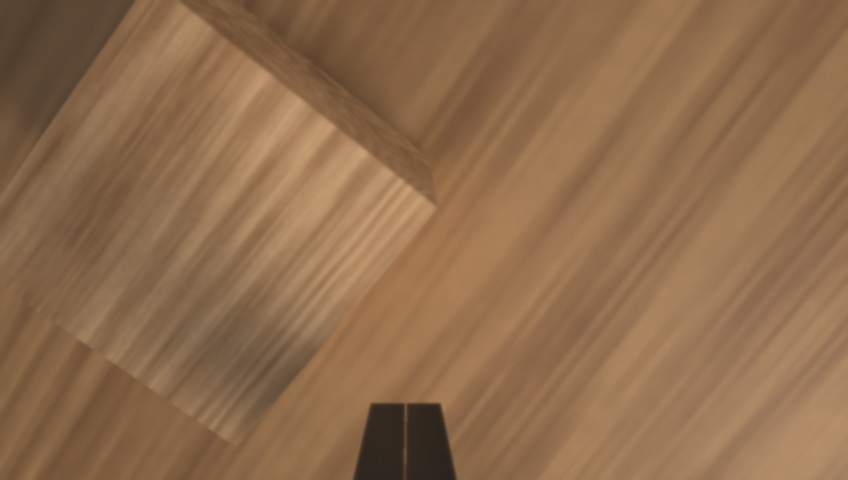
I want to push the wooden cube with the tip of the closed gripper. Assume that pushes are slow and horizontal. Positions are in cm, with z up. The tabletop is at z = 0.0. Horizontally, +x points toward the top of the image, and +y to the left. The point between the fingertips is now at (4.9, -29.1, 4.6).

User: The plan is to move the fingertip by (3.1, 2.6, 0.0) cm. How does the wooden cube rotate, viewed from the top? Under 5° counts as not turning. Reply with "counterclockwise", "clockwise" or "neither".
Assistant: neither
